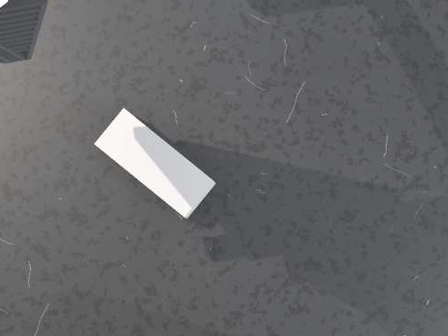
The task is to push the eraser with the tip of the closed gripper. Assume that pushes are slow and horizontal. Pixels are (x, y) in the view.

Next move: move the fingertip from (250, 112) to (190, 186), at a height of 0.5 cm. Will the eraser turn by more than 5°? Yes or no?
Yes
